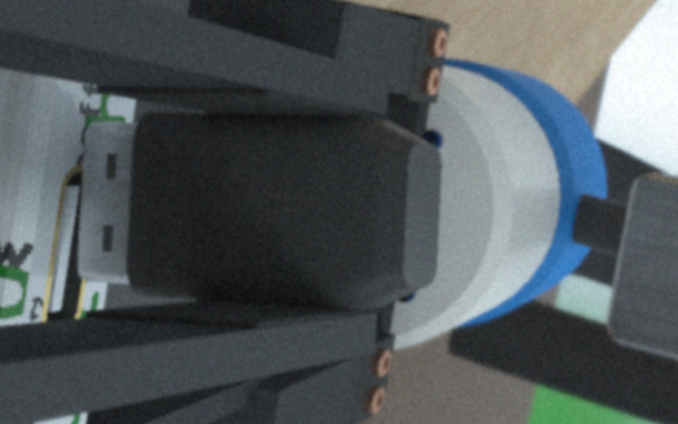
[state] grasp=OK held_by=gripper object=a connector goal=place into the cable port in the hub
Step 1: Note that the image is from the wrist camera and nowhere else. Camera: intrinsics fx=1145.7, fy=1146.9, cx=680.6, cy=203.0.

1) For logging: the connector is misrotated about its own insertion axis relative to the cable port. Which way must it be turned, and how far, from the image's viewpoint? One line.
counterclockwise 4 degrees

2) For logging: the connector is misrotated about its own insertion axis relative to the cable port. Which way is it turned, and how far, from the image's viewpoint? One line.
clockwise 4 degrees

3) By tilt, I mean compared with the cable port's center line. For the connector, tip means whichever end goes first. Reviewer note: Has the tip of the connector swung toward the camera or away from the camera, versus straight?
The tip has swung 10° away from the camera.

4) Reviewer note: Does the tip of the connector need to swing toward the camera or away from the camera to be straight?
The tip needs to swing 10° toward the camera.

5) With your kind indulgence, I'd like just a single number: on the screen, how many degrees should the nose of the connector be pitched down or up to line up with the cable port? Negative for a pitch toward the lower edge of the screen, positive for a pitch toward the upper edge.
+8°

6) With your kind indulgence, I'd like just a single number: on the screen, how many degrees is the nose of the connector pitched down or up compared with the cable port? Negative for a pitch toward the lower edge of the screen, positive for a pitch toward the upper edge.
-8°

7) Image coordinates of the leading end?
(97, 201)

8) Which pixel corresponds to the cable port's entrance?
(71, 250)

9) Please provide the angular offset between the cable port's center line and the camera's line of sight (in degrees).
59

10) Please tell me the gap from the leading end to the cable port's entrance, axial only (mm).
1.9

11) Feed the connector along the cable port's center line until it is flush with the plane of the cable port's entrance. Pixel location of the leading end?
(83, 198)
